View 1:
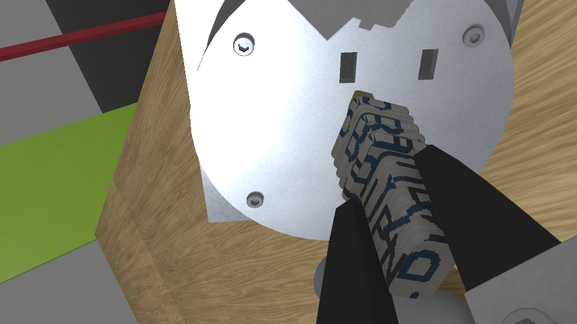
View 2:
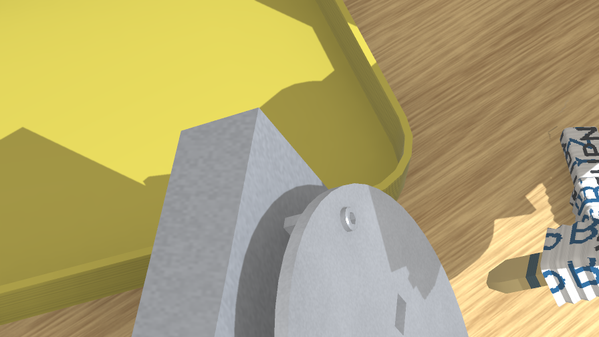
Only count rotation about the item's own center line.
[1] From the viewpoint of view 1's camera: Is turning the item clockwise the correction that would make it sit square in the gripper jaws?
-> yes
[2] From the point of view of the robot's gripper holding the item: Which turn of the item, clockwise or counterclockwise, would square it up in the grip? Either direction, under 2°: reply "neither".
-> clockwise
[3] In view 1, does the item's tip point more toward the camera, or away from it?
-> away
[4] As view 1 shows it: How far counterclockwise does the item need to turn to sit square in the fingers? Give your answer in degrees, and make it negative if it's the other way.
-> -30
